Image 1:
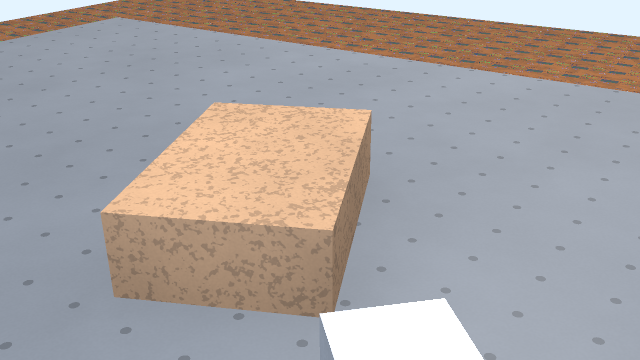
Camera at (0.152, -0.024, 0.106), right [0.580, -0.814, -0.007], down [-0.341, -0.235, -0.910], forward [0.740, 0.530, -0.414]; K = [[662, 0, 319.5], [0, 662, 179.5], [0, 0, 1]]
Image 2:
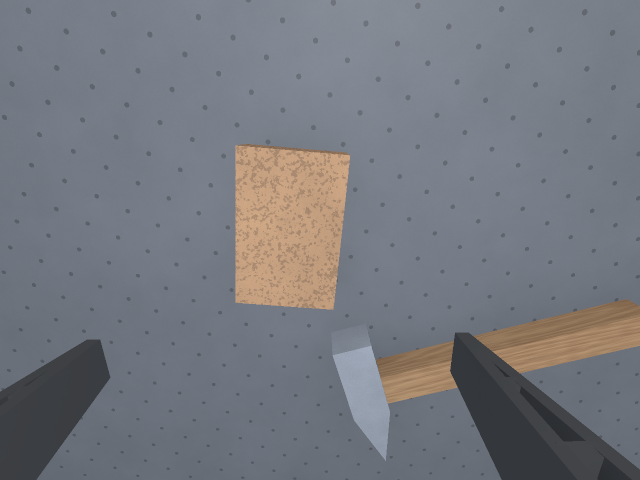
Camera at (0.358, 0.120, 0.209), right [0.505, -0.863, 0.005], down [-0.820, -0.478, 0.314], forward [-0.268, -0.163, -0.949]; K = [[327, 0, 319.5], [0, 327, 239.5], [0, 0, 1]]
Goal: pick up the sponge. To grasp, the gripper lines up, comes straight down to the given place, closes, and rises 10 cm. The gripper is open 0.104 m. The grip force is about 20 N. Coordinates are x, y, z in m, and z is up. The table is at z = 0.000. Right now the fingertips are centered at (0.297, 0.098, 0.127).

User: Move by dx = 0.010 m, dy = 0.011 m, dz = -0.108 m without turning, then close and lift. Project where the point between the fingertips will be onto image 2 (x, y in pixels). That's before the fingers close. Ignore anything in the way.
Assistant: (292, 218)

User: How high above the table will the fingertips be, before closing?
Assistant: 0.019 m

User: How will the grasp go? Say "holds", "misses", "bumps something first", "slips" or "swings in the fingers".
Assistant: holds

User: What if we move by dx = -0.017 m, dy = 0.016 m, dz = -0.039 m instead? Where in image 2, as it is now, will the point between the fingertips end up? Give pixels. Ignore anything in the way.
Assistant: (236, 309)

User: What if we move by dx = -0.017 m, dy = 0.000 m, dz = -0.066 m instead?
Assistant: (277, 296)

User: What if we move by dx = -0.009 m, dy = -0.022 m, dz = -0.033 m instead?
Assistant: (325, 342)

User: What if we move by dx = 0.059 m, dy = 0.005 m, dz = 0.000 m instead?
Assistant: (374, 174)
